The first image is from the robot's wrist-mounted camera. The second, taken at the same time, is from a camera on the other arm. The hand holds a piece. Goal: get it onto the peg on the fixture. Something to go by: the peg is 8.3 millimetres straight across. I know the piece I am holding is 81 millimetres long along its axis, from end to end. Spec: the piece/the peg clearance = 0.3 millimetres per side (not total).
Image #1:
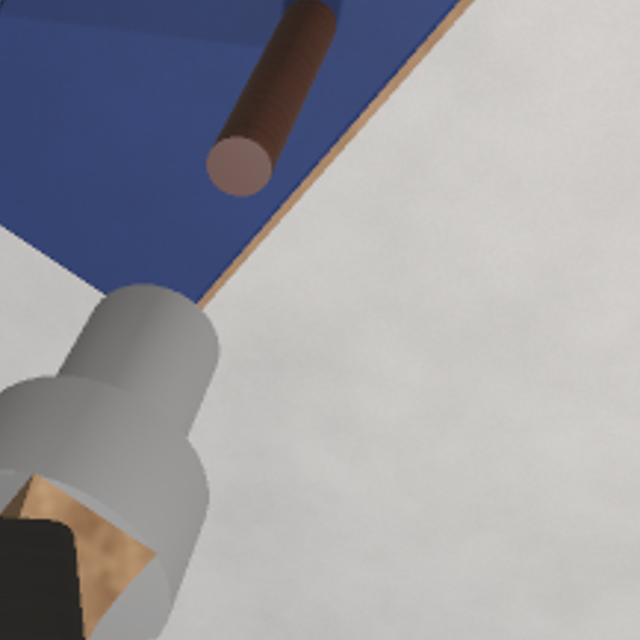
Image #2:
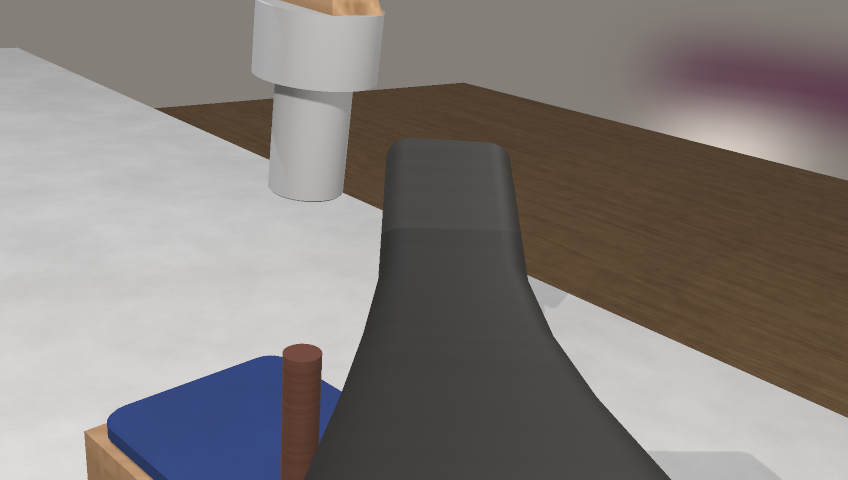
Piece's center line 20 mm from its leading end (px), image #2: (313, 88)
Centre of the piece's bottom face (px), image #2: (305, 189)
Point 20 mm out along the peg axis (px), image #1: (194, 256)
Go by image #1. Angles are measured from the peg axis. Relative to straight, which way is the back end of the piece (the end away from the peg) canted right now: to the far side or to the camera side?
Camera side
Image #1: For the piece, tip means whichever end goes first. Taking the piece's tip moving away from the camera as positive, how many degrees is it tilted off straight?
4°
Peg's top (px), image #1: (238, 167)
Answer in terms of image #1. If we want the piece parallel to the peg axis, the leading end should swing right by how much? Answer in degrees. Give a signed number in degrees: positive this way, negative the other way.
0
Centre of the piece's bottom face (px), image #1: (153, 341)
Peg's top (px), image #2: (302, 352)
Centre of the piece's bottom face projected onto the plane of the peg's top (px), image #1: (238, 168)
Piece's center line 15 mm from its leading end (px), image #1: (110, 427)
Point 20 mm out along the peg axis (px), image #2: (304, 264)
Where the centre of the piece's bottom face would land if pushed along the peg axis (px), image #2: (301, 352)
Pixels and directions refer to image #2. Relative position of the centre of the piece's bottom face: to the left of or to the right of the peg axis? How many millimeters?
Left, 0.2 mm
